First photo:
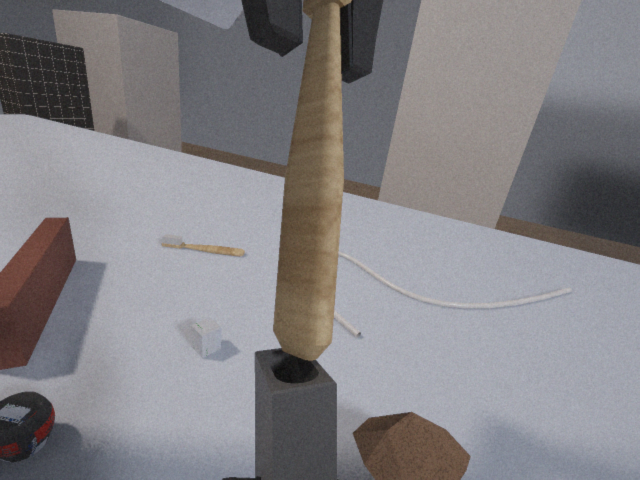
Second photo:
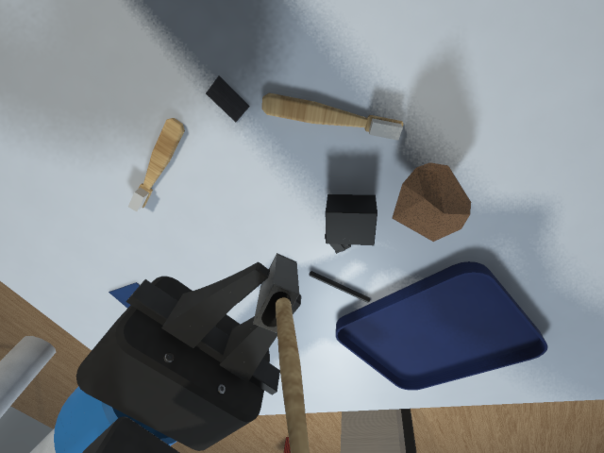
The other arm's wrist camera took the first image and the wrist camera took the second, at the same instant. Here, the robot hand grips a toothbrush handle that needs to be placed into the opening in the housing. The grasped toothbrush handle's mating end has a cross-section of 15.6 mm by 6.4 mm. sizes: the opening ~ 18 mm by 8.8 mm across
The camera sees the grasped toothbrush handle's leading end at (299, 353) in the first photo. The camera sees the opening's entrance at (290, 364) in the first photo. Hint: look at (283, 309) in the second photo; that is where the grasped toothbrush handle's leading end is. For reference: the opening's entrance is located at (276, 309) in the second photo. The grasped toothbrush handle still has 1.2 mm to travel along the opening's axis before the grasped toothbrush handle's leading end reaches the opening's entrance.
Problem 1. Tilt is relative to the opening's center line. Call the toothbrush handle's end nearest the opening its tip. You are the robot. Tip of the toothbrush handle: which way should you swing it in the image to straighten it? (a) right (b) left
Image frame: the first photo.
a

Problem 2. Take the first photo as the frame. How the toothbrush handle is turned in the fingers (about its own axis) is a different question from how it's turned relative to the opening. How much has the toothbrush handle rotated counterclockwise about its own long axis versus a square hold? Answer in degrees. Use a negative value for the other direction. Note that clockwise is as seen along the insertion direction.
7

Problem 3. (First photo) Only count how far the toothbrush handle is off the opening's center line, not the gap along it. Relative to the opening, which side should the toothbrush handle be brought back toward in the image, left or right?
Left

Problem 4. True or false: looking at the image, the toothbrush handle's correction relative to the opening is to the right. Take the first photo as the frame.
False

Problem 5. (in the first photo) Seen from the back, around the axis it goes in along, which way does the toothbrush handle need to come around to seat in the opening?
Clockwise

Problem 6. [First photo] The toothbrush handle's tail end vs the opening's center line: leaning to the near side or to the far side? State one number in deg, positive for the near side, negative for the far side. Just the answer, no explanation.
-1

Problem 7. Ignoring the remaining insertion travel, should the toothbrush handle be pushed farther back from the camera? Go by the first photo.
No.

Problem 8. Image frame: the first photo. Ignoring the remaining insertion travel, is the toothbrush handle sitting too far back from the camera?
Yes.
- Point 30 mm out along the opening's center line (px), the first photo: (290, 223)
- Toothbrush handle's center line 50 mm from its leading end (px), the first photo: (316, 130)
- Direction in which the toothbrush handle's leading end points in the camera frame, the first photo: [-0.07, 1.00, -0.02]
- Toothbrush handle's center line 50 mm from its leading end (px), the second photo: (295, 409)
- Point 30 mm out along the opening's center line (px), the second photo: (272, 356)
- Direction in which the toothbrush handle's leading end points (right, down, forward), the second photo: [-0.13, -0.27, 0.95]
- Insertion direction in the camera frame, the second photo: [-0.05, -0.24, 0.97]
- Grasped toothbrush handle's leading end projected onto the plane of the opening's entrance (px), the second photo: (283, 307)
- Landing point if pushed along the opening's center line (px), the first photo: (299, 358)

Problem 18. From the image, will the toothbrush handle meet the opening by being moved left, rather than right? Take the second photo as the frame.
Yes

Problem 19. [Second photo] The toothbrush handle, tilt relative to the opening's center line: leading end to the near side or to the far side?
Near side

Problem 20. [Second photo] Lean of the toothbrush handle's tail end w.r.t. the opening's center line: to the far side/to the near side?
Far side
